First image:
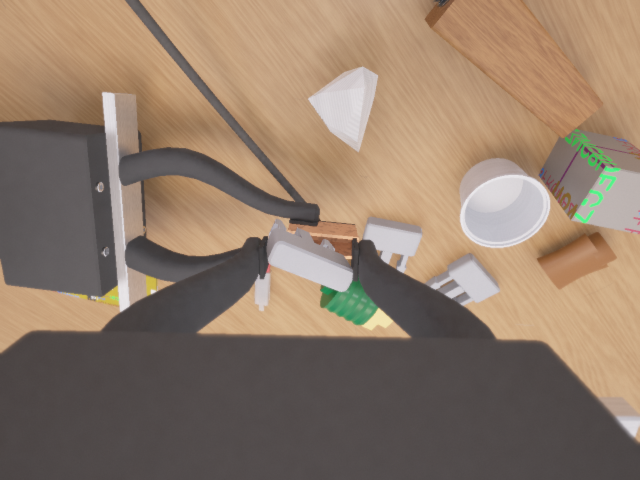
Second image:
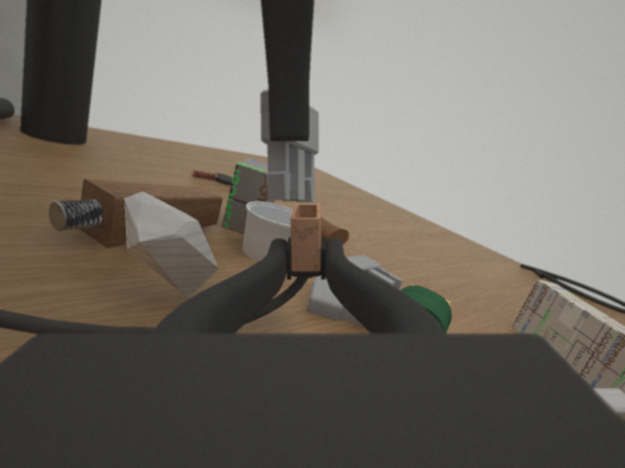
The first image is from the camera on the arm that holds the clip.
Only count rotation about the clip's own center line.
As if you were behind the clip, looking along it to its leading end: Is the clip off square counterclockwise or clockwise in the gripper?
Clockwise
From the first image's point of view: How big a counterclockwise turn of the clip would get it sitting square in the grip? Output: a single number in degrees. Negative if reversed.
+26
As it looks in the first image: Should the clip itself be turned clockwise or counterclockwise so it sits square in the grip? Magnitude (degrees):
26 degrees counterclockwise
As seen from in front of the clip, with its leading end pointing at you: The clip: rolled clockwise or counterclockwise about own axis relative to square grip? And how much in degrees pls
26 degrees counterclockwise
